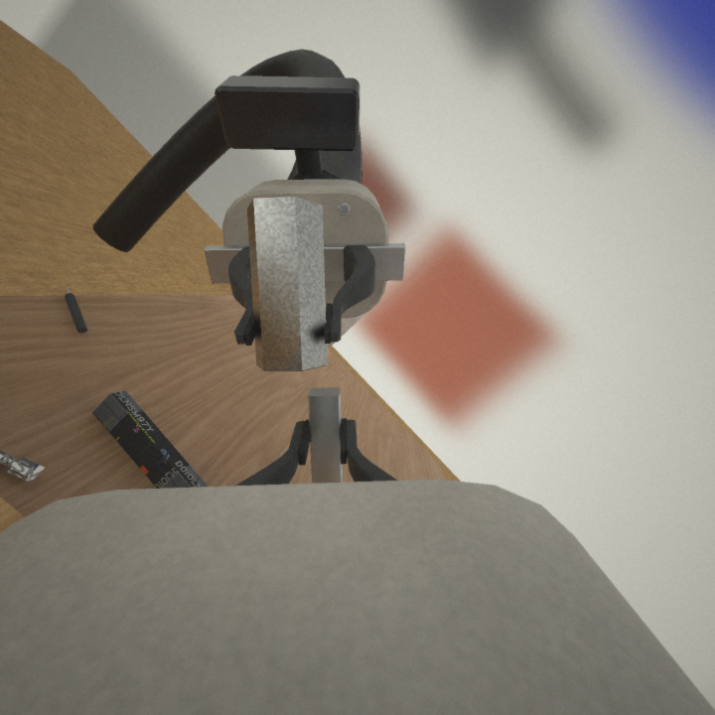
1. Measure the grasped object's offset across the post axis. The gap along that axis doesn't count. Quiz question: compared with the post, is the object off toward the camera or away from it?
Away from it

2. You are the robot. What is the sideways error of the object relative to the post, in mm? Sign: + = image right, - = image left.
-9.7 mm

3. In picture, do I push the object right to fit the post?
Yes

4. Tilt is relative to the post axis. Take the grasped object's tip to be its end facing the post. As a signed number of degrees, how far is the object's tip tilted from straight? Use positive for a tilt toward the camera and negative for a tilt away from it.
+2°

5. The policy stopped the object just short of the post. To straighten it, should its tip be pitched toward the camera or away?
Its tip should be pitched away from the camera.

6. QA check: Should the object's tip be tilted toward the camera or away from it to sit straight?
The tip should be tilted 2° away from the camera.
